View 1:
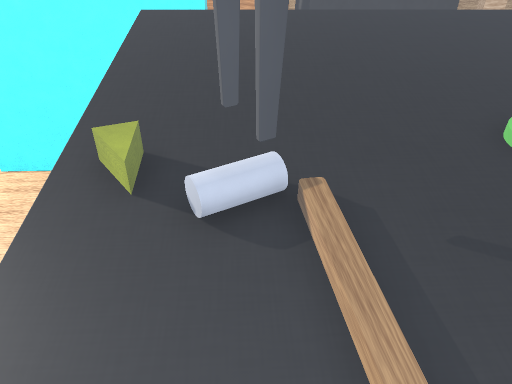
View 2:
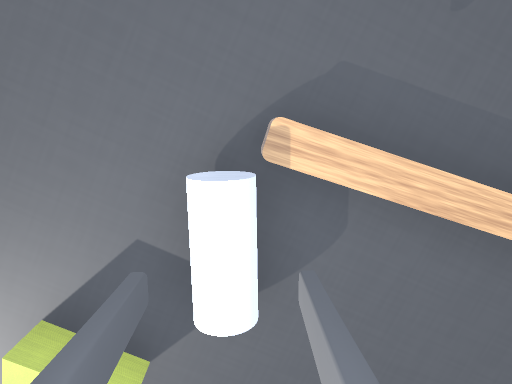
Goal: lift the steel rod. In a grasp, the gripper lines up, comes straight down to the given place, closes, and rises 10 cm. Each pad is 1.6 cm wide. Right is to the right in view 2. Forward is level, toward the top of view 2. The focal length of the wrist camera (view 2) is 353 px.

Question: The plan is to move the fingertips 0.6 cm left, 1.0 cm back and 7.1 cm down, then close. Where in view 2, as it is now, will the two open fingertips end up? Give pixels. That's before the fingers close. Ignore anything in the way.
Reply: (171, 250) and (273, 249)

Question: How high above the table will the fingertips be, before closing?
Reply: 1.9 cm

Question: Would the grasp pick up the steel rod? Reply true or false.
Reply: true
